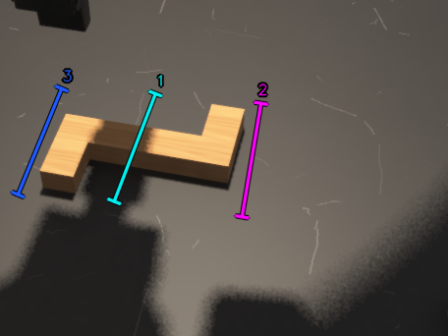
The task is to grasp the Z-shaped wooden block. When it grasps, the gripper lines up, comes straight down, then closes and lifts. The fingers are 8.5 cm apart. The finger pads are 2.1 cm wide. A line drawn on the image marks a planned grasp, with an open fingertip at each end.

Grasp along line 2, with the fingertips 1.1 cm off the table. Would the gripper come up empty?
Yes.
